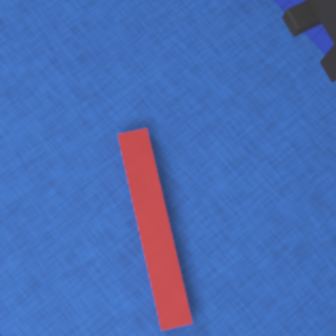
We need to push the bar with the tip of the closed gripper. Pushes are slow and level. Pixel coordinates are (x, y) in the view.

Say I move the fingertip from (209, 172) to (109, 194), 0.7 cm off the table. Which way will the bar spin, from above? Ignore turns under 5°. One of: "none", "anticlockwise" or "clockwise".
anticlockwise
